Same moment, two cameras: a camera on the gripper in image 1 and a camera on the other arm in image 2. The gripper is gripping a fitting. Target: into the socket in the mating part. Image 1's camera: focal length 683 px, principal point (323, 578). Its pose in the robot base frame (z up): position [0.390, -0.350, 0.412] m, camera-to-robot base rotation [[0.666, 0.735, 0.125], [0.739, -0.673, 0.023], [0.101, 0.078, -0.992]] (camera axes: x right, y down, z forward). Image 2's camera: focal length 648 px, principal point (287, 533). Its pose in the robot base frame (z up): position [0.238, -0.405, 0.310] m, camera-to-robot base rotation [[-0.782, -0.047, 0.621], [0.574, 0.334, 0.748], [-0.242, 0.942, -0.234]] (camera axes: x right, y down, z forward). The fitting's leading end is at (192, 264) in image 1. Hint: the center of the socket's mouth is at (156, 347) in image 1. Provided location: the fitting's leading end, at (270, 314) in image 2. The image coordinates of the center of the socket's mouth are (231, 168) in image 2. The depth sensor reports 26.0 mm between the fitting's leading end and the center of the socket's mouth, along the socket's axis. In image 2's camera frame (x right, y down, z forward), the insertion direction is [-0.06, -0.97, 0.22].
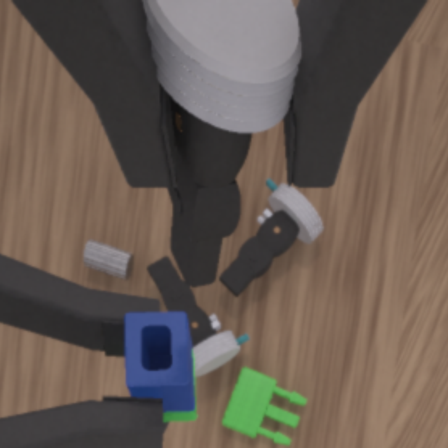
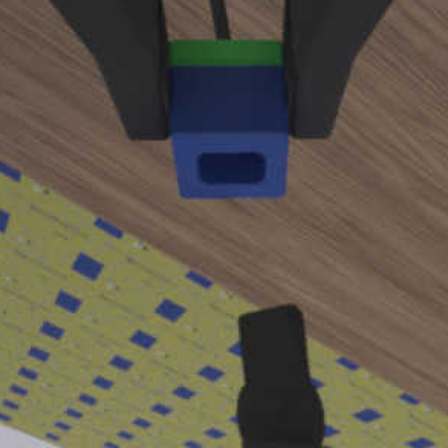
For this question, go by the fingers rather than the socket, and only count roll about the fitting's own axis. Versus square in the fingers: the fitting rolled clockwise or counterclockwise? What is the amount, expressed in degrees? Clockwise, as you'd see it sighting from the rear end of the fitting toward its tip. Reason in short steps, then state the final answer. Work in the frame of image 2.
Across its tip, its midline runs from (242, 320) to (299, 308)
Square in the fingers, that would run from (240, 317) to (299, 312)
So it's rolled about 20° counterclockwise
=> counterclockwise, 20°
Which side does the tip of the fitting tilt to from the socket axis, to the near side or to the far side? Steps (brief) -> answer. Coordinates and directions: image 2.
Tip at (270, 314)
20 mm back along its center line: (280, 404)
If it were straight, that would be at (275, 398)
The difference has a component of 7.5 px to the far side
At about 1.96 px/mm, that's 7.5 / 1.96 = 3.8 mm
Its rear end leans asin(3.8 / 20) = 11° that way, so its tip points to the near side
=> near side
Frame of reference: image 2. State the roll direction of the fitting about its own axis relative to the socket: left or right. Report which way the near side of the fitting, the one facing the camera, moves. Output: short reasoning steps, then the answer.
Across its tip, its midline runs from (242, 320) to (299, 308)
Matched to the socket, that would run from (240, 317) to (299, 312)
So it's rolled about 20° left
=> left
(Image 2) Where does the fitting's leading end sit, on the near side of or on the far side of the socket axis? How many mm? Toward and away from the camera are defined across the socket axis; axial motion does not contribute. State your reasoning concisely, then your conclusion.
Image 2: tip at (270, 314), socket at (231, 168)
Image 1: tip at (192, 264), socket at (156, 347)
Let g be the gap along the axis, d the offset away from image 2's camera, and s the offset to the right in image 2
s ≈ 6.6 mm
In image 2 it looks 28.0 mm out along the axis: 0.74 g + 0.67 d - 0.02 s = 28.0
In image 1 it looks 14.3 mm across the axis (right is positive): 0.98 d + 0.19 s = 14.3
Solving: g = 26.0 mm, d = 13.3 mm
=> far side, 13.3 mm
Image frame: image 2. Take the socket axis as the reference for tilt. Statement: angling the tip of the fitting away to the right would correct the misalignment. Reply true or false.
true
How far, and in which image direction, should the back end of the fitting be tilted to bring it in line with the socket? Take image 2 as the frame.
3° to the left
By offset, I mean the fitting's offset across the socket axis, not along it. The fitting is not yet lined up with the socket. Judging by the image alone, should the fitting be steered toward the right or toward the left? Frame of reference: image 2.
Toward the left
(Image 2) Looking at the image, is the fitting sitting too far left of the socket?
No
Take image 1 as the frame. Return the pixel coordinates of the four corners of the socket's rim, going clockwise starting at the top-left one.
(140, 325), (171, 324), (172, 370), (141, 371)
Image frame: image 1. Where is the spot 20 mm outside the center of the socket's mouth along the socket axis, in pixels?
(144, 304)
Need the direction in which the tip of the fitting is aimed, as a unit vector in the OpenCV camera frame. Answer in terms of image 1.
[-0.27, 0.29, 0.92]
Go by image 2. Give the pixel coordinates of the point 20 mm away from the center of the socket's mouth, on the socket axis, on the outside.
(235, 252)
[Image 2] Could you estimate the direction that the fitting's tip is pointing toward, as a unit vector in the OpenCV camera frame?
[-0.11, -0.99, 0.03]
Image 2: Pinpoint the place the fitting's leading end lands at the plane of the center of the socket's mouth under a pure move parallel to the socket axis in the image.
(264, 212)
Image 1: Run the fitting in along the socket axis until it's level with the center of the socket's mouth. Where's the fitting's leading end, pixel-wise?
(202, 324)
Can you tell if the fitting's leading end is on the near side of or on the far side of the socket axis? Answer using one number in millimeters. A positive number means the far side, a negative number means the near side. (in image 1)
4.9
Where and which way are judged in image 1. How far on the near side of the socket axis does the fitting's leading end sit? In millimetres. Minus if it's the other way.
-4.9
